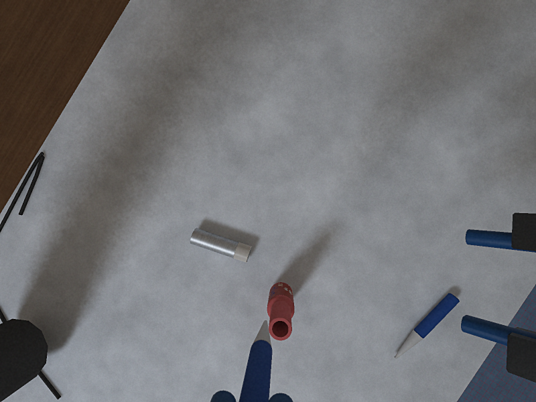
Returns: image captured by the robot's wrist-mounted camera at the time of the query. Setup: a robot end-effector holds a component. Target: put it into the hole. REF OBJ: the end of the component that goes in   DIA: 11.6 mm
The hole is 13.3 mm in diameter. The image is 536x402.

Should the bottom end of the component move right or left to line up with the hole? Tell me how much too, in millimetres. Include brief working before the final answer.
Tip at (265, 321), hole at (280, 329)
Gap along the axis ≈ 37.7 mm
Pushed straight in, it lands at (268, 301)
Its miss has a component of 13.8 px left
Scale that way ≈ 1.24 px/mm
Offset = 13.8 / 1.24 = 11.1 mm
Final answer: 11.1 mm right
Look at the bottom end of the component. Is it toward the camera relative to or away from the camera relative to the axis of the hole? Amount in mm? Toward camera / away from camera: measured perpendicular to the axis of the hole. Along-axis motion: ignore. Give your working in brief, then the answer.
Tip at (265, 321), hole at (280, 329)
Gap along the axis ≈ 37.7 mm
Pushed straight in, it lands at (268, 301)
Its miss has a component of 26.1 px toward the camera
Scale that way ≈ 1.24 px/mm
Offset = 26.1 / 1.24 = 21.0 mm
Final answer: 21.0 mm toward
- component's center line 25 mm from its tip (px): (262, 340)
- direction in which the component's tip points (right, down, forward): [0.05, 0.00, 1.00]
